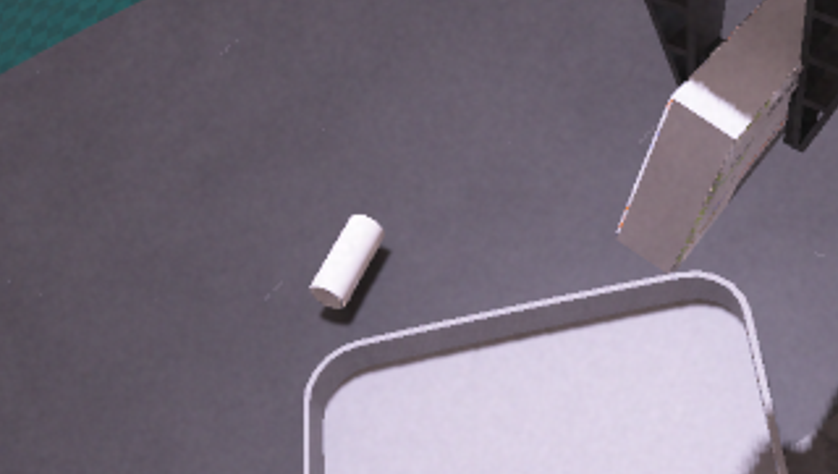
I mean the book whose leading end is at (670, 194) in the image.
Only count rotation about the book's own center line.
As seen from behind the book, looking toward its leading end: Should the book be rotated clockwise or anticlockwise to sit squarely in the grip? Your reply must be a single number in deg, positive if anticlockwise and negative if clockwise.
-14.9

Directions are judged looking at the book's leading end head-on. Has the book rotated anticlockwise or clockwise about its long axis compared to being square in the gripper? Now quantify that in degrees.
clockwise, 14.9 degrees
